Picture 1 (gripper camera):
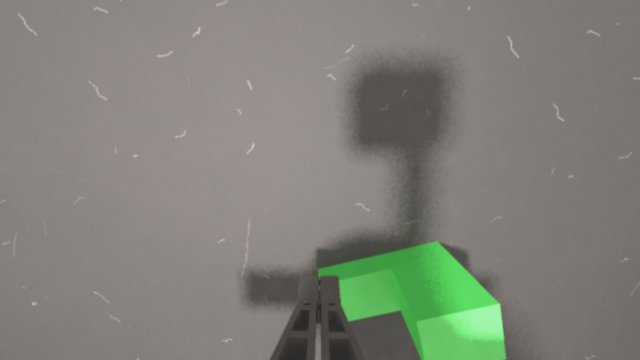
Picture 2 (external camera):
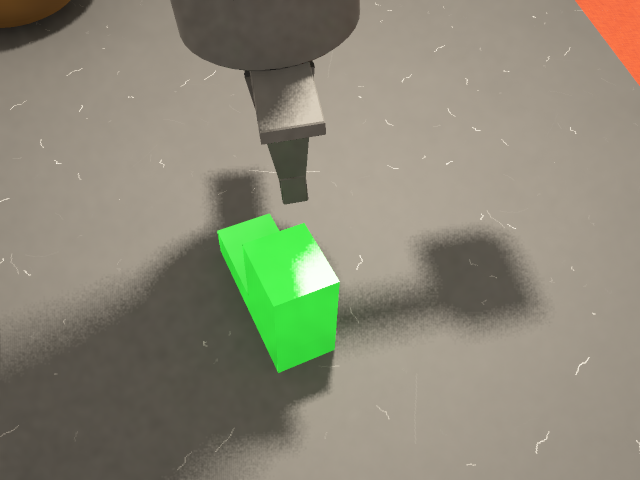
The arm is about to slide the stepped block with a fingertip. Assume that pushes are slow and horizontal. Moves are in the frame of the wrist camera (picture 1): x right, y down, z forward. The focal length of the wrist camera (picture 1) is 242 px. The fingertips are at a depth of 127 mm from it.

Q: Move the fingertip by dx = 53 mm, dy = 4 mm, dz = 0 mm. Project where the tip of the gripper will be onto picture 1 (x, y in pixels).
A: (419, 292)

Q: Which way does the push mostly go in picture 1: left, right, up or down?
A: right

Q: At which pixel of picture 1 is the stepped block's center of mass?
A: (410, 294)

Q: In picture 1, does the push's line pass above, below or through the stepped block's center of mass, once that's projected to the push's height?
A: Above it

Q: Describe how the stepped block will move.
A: It slides, and turns clockwise by about 20° (seen from above).
